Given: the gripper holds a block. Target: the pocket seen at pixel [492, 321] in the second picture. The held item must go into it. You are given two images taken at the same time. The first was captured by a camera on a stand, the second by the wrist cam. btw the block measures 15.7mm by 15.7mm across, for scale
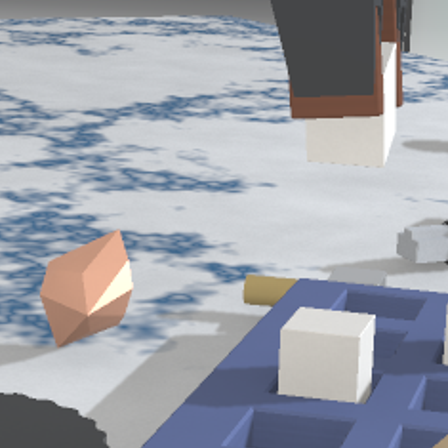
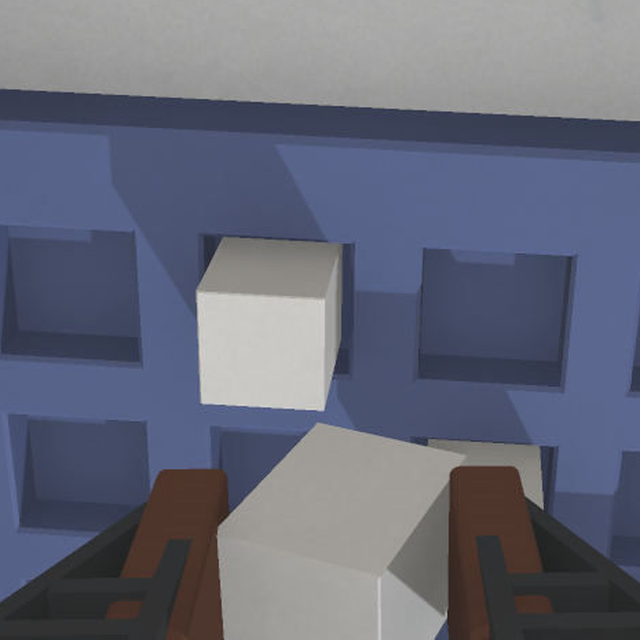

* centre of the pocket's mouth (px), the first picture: [354, 339]
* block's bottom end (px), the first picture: [352, 146]
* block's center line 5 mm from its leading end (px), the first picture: [351, 124]
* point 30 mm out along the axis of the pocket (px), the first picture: [362, 205]
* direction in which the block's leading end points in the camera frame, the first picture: [-0.03, 0.84, 0.54]
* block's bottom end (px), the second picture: [391, 505]
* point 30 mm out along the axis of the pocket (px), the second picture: [493, 441]
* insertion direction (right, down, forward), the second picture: [0.06, -0.41, 0.91]
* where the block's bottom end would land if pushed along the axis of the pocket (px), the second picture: [416, 310]
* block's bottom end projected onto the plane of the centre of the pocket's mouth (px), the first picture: [340, 353]
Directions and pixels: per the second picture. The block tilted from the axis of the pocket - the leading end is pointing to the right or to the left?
right
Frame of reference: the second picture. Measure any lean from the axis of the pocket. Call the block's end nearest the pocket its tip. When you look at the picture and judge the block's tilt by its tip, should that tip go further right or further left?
The tip should go further left.
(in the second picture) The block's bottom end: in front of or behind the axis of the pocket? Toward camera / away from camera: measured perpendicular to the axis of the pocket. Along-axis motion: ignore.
in front
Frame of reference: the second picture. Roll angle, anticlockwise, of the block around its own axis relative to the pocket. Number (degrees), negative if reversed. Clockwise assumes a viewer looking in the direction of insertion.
+2.0
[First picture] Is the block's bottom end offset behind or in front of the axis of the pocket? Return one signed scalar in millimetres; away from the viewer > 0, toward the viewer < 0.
-9.8
